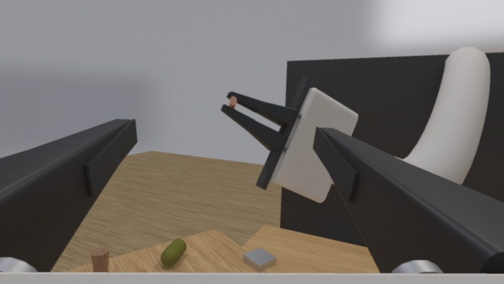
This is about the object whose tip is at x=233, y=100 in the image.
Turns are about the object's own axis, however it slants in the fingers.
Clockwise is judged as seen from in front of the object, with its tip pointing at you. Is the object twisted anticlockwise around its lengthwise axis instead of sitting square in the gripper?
Yes

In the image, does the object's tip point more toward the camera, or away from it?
Toward
